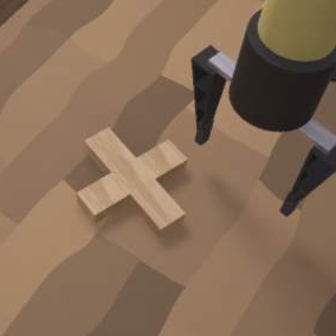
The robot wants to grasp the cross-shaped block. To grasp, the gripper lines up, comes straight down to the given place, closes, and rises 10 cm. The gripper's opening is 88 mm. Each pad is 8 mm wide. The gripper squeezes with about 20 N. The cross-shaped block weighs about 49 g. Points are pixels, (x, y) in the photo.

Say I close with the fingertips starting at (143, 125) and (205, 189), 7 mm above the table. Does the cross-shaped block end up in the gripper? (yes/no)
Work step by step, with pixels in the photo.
Way in: clear.
The fingers overlap it by 9 mm from their tips.
Width at the pads: 26 mm
Once gripped, the pads press on it head-on.
Weight: about 49 g
Center of mass: (132, 180), 49 mm horizontally from the middle of where it's gripped
The pads can hold that.
Answer: yes
